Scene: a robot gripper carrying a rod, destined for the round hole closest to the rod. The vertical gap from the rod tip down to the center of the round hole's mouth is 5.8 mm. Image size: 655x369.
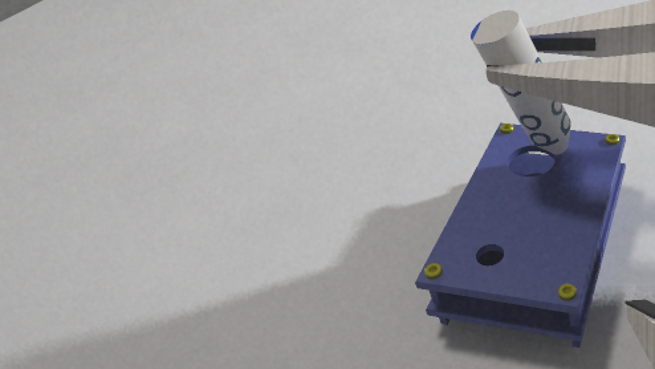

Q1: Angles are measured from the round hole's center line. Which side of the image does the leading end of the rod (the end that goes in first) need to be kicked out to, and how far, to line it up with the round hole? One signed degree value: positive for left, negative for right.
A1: 17°
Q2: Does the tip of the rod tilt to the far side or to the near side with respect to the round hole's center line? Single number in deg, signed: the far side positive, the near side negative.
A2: 3
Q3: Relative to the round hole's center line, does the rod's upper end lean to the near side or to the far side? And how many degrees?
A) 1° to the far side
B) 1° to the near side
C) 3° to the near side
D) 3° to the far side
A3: C
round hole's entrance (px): (531,160)
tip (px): (559,148)
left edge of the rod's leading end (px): (551,150)
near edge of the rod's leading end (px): (560,153)
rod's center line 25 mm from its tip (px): (538,108)
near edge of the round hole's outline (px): (532,176)
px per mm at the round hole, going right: 2.2
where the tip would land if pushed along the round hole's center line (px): (560,157)
